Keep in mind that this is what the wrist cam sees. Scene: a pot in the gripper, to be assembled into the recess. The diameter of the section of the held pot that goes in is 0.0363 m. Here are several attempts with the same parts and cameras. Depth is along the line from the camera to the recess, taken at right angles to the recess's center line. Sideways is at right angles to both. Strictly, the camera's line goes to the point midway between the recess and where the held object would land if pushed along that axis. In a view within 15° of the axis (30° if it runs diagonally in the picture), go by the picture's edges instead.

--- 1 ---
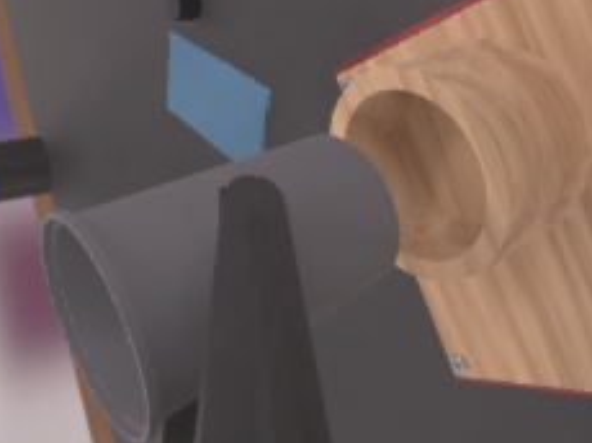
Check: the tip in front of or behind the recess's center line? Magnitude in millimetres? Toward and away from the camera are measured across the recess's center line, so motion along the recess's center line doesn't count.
0.0 mm

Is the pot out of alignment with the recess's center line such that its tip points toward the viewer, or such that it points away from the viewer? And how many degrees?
0 degrees

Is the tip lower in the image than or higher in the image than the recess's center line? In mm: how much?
0.0 mm

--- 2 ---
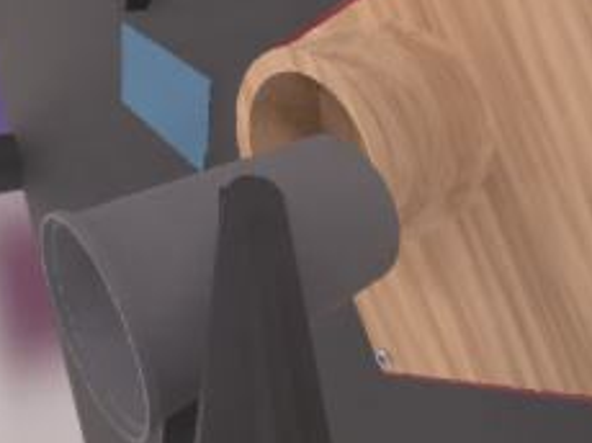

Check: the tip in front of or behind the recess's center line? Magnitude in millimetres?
in front, 5.4 mm

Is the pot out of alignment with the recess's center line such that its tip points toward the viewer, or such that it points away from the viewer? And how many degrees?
0 degrees

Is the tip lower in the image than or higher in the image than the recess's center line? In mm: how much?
lower, 13.3 mm

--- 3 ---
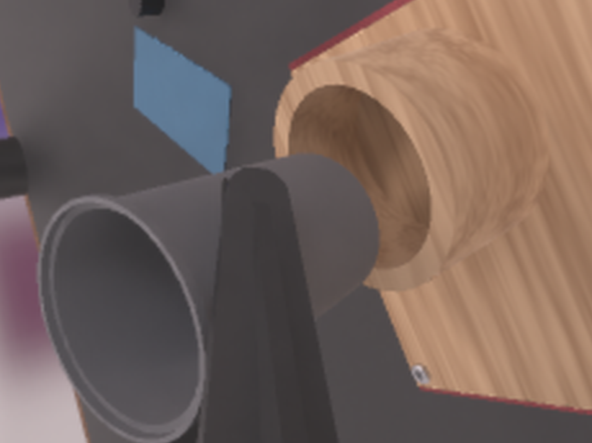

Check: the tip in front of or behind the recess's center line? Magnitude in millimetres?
behind, 14.5 mm

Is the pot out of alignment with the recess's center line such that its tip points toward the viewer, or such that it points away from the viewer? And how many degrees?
away, 18 degrees

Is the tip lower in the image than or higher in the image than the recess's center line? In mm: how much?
lower, 6.0 mm

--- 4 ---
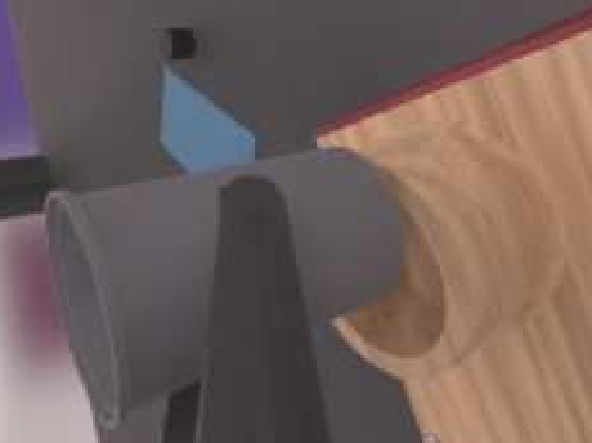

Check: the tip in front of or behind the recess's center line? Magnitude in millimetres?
in front, 8.7 mm

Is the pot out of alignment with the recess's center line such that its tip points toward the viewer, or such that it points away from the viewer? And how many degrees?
toward, 2 degrees

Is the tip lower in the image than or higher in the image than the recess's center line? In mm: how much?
higher, 11.3 mm

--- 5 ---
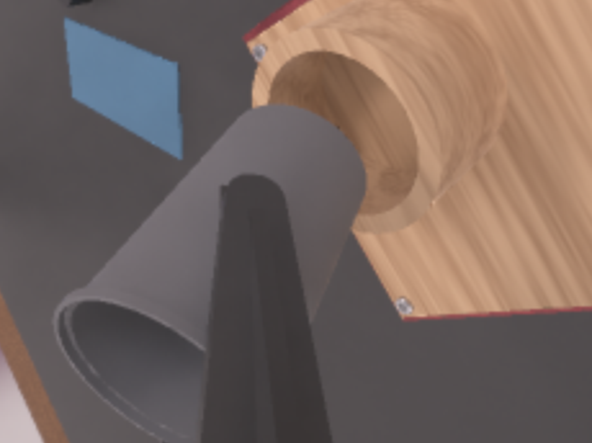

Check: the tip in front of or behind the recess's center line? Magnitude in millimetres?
behind, 3.6 mm

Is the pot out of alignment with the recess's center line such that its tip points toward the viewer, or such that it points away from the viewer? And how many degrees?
away, 6 degrees

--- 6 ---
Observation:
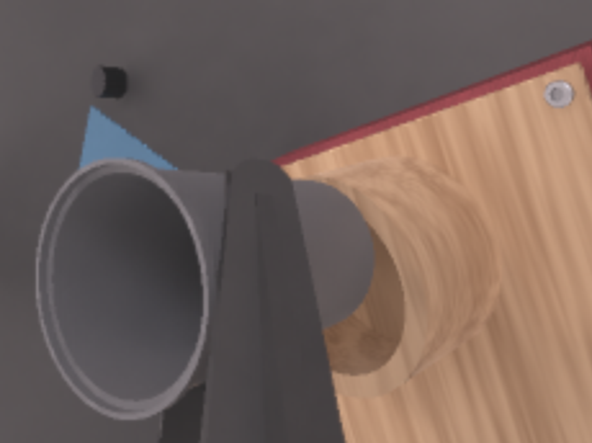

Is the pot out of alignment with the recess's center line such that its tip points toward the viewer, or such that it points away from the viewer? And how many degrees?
away, 13 degrees

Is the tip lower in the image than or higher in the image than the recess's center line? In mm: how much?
higher, 9.5 mm

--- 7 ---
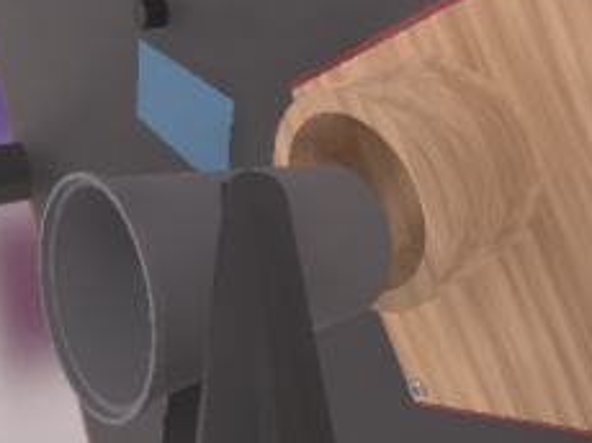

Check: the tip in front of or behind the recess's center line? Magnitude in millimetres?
behind, 4.5 mm

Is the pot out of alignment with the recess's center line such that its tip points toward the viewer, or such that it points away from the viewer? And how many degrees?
away, 11 degrees

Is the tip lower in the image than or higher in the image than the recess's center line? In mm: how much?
lower, 5.7 mm

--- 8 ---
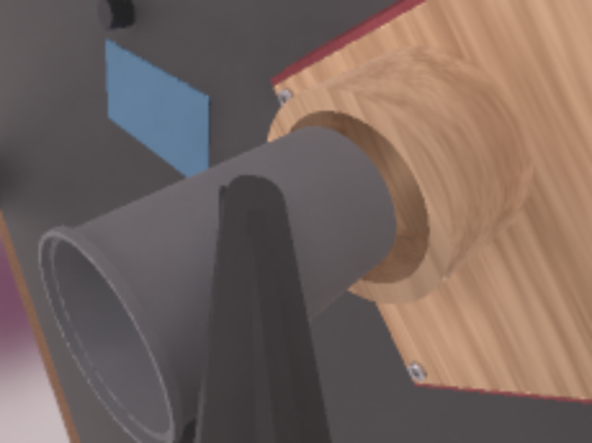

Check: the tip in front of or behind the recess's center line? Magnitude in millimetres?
in front, 1.8 mm

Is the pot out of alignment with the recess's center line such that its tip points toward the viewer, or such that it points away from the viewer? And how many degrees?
0 degrees

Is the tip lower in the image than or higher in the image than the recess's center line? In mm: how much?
higher, 2.2 mm
